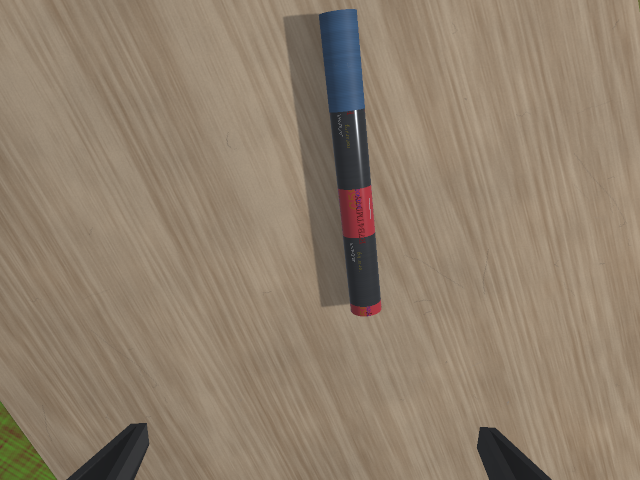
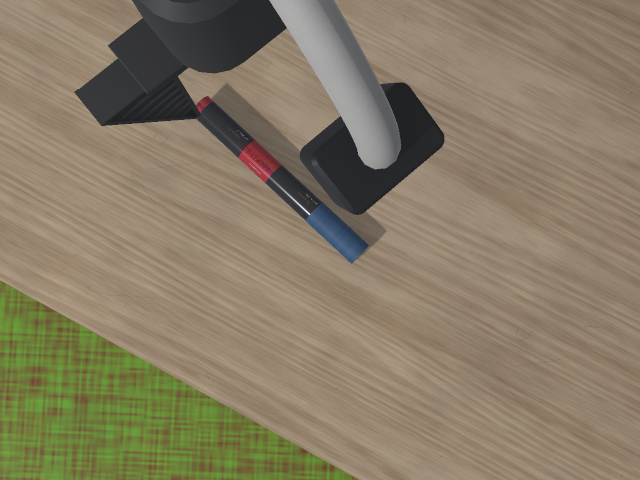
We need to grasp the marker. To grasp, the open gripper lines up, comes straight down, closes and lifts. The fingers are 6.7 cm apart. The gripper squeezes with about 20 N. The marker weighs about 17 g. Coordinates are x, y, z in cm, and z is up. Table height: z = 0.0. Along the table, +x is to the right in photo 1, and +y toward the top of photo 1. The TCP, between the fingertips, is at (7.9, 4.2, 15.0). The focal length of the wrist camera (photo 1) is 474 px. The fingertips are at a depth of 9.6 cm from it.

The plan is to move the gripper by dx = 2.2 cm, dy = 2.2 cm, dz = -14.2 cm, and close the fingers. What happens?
It's held firmly, and lifts cleanly.

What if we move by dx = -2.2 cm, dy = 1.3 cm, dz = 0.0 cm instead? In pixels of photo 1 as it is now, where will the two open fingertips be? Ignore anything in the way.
(27, 379) and (372, 383)

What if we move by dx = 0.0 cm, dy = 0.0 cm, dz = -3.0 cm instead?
(186, 353) and (442, 356)

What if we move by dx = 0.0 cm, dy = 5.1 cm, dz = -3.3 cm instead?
(170, 155) and (456, 159)

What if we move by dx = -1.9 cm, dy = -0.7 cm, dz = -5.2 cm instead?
(145, 333) and (361, 336)

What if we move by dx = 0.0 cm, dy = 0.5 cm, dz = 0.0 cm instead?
(145, 413) and (480, 417)
